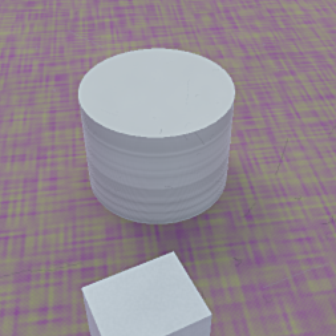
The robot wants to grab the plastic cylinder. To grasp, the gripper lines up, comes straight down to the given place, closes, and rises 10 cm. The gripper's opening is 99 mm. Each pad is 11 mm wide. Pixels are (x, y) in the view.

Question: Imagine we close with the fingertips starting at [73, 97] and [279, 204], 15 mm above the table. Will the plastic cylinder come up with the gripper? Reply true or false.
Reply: true
